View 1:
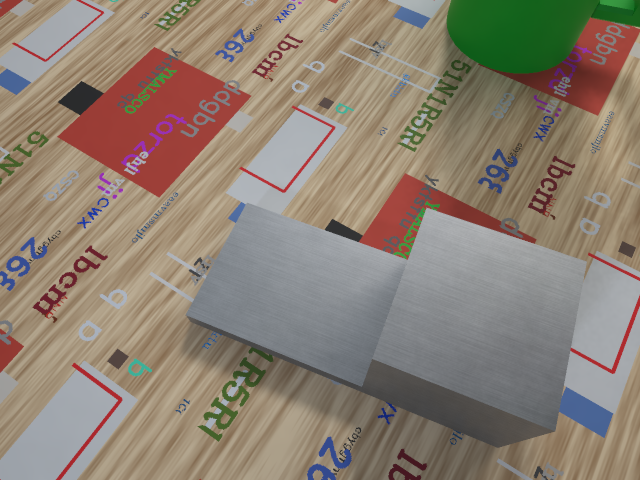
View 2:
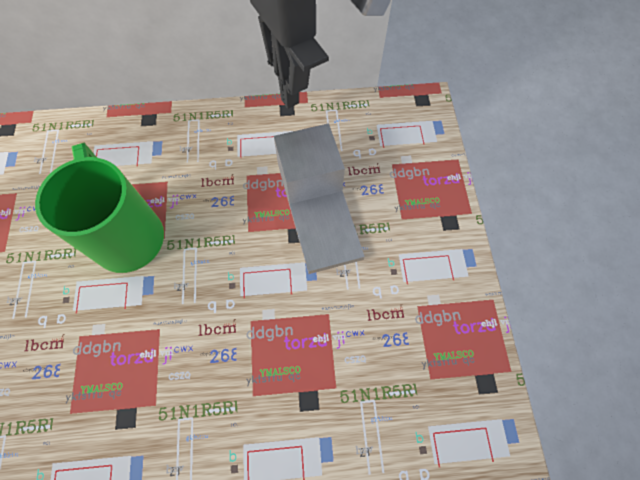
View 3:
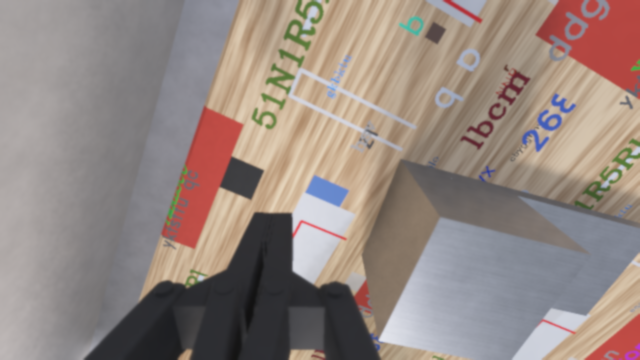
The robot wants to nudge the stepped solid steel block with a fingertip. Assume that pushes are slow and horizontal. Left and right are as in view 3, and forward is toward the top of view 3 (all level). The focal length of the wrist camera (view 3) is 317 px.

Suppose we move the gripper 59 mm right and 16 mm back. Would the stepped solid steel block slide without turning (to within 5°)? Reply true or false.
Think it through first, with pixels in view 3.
The push goes from [274, 229] to [421, 263].
In view 3, it goes mostly right.
The center of mass is at [472, 255]. Projected to the push's height, it's at [488, 278].
The push's line passes through the center of mass.
Pushing right, through the center of mass, slides it with almost no turn.
Answer: true
